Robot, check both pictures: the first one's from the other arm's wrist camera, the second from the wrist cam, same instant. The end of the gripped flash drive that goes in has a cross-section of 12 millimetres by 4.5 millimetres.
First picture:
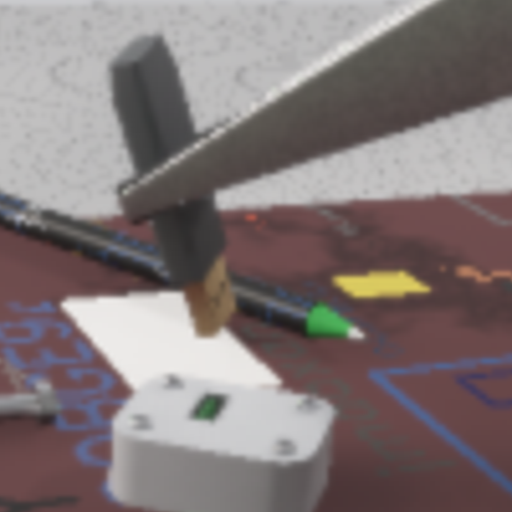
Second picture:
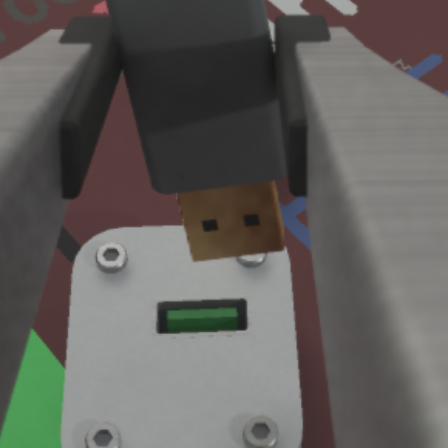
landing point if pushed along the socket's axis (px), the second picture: (239, 308)

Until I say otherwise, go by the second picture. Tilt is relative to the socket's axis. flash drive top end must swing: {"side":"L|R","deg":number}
{"side":"R","deg":9}
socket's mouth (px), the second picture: (202, 316)
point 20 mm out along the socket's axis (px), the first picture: (215, 307)

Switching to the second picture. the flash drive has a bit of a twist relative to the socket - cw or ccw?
cw

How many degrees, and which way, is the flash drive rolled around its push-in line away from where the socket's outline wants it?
2° clockwise.
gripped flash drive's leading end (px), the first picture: (216, 322)
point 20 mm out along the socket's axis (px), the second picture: (198, 231)
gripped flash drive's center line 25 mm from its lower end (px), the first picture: (179, 199)
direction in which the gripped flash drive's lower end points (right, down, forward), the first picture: [0.26, 0.81, 0.53]

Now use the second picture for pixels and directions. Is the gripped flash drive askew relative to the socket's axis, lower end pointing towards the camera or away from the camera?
towards

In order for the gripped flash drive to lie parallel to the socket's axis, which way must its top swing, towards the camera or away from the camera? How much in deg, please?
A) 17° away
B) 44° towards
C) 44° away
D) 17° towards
D

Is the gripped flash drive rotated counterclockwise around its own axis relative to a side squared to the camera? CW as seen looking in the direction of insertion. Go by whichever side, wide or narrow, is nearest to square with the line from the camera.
no
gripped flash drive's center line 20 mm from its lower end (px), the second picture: (211, 118)
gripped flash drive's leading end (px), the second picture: (238, 246)
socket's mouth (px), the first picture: (209, 407)
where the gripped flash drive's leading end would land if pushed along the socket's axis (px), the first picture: (212, 396)

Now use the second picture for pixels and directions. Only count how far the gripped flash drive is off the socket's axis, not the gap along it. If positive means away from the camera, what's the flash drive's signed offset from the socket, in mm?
+0.9 mm

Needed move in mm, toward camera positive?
0.9 mm
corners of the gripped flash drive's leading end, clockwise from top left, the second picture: (194, 240), (284, 229), (284, 252), (192, 263)
